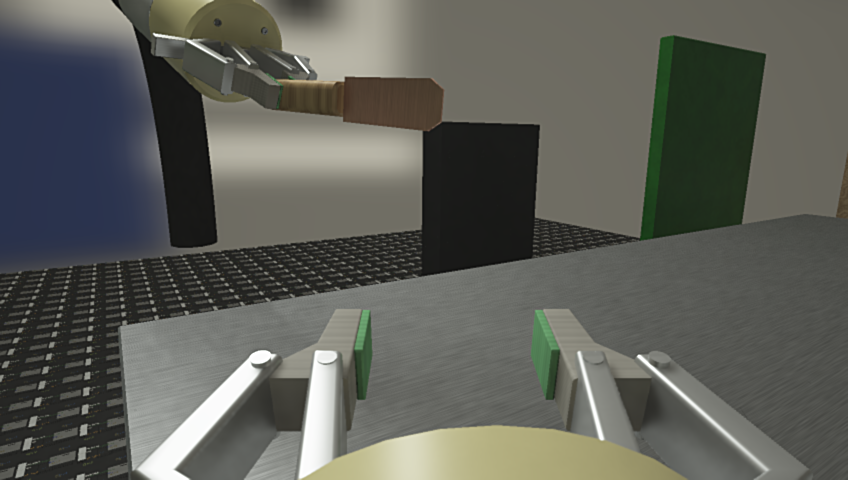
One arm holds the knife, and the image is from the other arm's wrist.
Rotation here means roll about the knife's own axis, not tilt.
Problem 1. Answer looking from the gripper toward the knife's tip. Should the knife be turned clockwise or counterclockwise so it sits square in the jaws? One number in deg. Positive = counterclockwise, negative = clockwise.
-1
